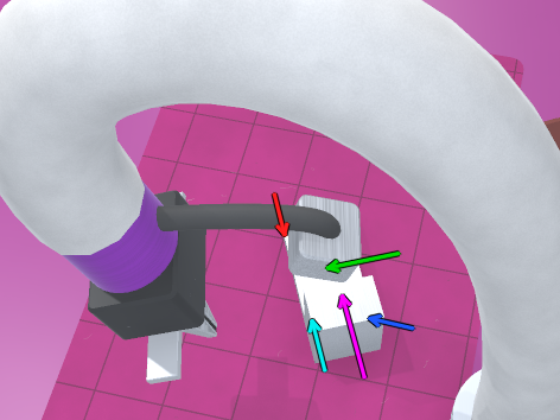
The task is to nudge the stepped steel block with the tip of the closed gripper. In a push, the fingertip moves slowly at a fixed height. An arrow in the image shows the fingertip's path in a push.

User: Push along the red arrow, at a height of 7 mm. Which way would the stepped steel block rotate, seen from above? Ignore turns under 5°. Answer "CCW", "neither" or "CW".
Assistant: neither
